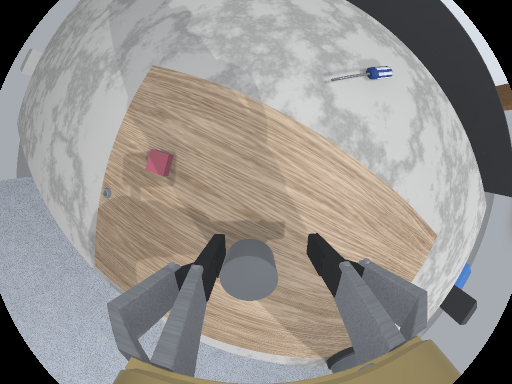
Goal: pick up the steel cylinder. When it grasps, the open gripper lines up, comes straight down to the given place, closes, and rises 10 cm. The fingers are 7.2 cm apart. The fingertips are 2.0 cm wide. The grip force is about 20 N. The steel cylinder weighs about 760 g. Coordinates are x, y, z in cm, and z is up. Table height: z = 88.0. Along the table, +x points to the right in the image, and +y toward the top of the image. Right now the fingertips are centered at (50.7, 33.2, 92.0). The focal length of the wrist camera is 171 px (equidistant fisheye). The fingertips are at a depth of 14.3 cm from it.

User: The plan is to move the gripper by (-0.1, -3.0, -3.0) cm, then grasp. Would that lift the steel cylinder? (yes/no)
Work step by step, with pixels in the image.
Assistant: Open fingertips: (230, 257) and (296, 257)
Their height above the table: 1.0 cm
Way in: a finger hits the steel cylinder at (226, 279).
Answer: no

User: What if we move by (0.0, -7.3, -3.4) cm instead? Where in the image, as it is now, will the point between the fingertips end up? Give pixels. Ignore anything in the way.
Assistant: (263, 285)

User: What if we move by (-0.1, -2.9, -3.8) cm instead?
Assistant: (263, 253)

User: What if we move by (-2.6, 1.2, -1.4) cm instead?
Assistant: (238, 227)

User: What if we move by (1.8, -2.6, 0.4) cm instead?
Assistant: (286, 271)

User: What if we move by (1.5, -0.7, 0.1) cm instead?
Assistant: (283, 252)
